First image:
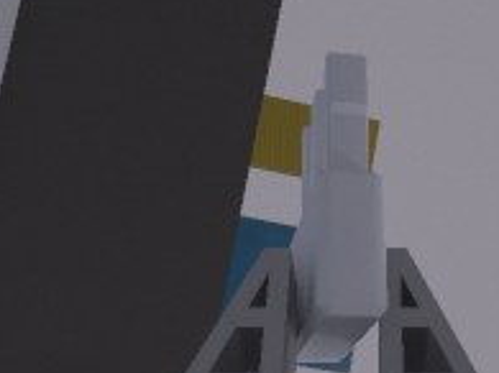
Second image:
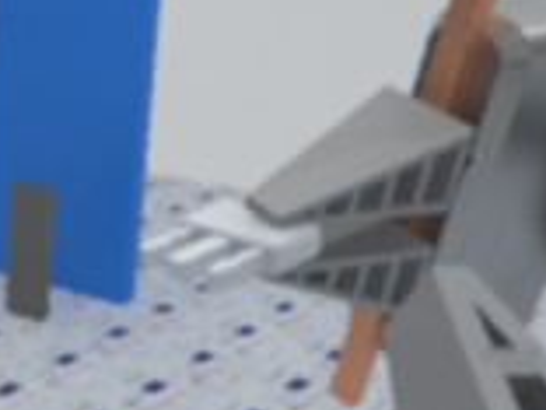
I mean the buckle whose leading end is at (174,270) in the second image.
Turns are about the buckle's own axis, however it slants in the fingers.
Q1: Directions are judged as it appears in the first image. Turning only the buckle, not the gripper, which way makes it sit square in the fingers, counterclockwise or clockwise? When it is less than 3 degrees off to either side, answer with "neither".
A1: Counterclockwise
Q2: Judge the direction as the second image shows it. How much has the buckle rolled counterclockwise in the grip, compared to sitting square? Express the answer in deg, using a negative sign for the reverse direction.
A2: +12
